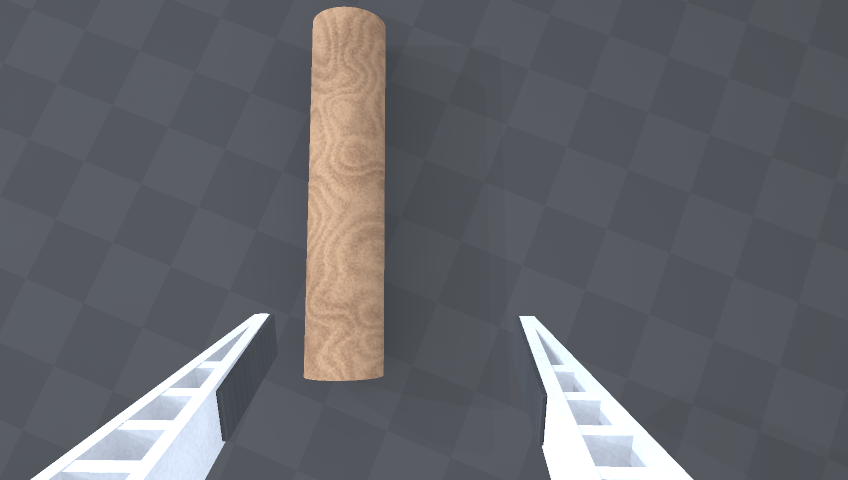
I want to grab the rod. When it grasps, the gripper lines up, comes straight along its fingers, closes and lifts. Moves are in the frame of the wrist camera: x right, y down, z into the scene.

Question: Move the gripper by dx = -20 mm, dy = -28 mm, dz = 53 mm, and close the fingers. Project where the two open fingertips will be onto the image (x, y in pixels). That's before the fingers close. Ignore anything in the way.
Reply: (263, 230) and (433, 231)

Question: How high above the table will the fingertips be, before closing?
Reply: 9 mm

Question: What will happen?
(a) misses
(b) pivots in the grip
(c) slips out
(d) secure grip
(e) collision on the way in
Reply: d
